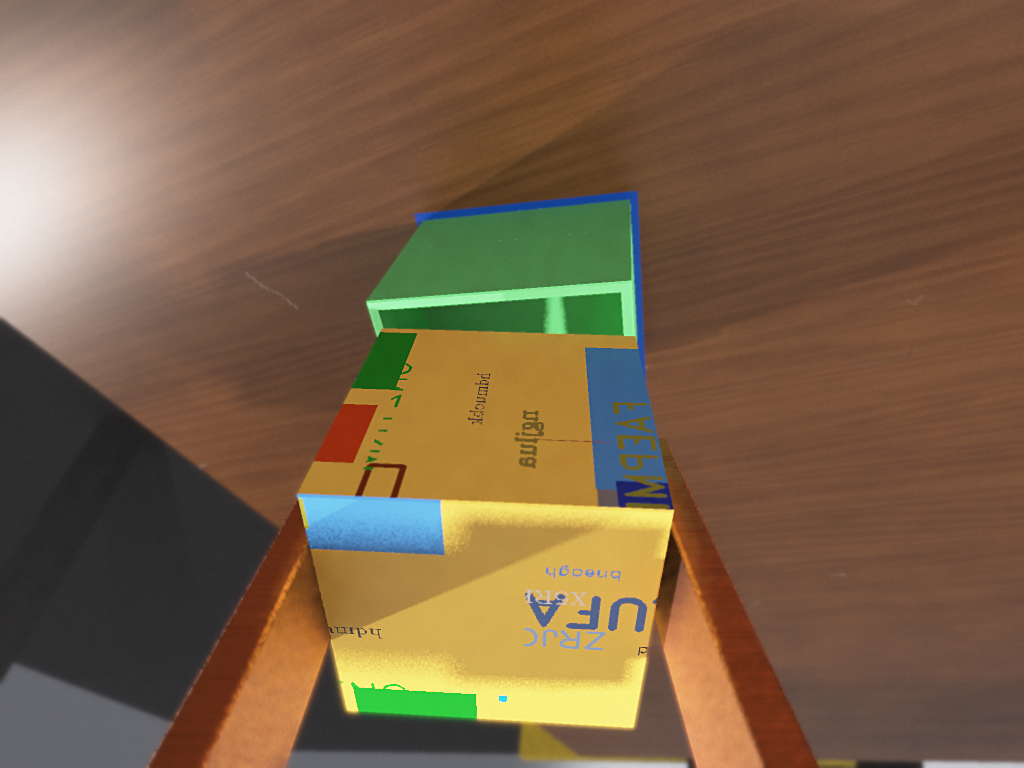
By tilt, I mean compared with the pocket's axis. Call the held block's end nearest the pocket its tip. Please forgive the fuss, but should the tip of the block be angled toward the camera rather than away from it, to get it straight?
Yes
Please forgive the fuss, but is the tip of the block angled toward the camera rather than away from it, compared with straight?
No
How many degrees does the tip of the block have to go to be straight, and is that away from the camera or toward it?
4°, toward the camera
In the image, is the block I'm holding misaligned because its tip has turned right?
No
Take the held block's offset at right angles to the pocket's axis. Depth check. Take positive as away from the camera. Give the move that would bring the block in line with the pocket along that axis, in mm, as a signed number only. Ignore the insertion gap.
-0.8
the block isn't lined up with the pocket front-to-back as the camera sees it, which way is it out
back, away from the camera
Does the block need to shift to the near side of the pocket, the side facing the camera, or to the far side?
near
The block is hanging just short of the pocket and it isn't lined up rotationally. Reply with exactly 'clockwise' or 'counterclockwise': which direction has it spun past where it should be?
clockwise
